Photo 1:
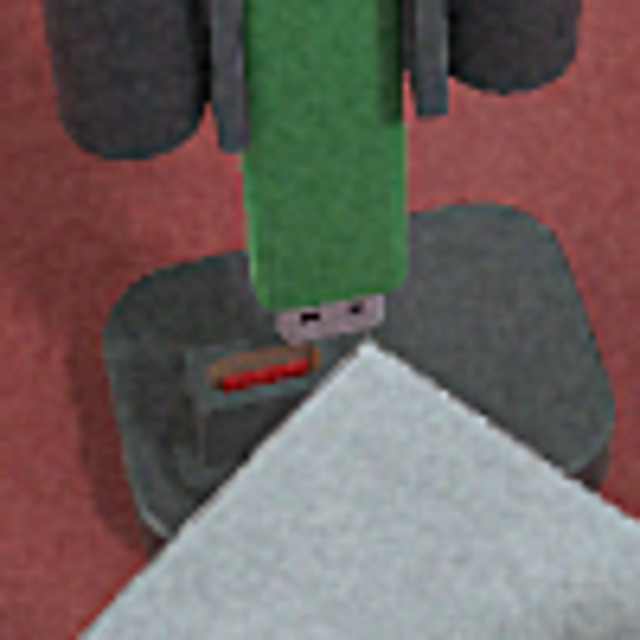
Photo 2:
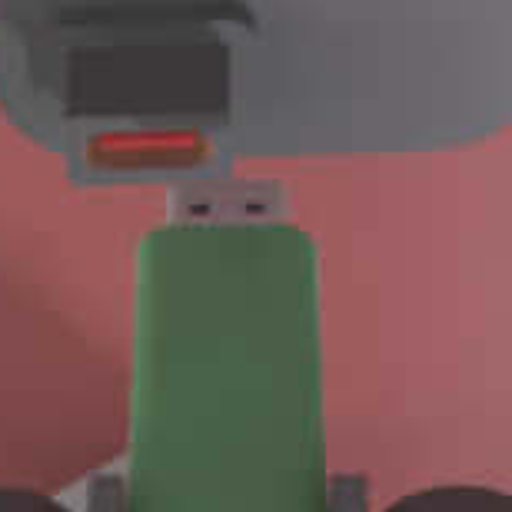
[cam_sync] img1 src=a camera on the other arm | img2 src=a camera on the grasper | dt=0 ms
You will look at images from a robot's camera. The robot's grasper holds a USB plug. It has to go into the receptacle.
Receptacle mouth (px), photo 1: (264, 366)
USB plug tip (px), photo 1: (331, 323)
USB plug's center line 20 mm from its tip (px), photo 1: (323, 168)
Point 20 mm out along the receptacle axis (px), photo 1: (252, 215)
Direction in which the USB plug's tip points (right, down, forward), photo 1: [0.02, 0.72, 0.70]
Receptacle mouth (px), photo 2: (148, 150)
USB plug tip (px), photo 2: (226, 192)
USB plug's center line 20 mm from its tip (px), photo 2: (227, 392)
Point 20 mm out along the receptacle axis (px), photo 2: (141, 342)
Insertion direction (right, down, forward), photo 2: [0.01, -0.76, 0.65]
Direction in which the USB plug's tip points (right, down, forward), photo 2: [0.01, -0.76, 0.65]
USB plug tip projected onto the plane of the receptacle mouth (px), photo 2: (226, 152)
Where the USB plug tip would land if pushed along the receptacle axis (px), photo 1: (333, 356)

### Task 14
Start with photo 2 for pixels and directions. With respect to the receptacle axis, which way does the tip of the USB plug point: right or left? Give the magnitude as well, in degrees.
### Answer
0 deg

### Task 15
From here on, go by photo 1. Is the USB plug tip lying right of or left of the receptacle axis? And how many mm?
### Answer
5 mm right
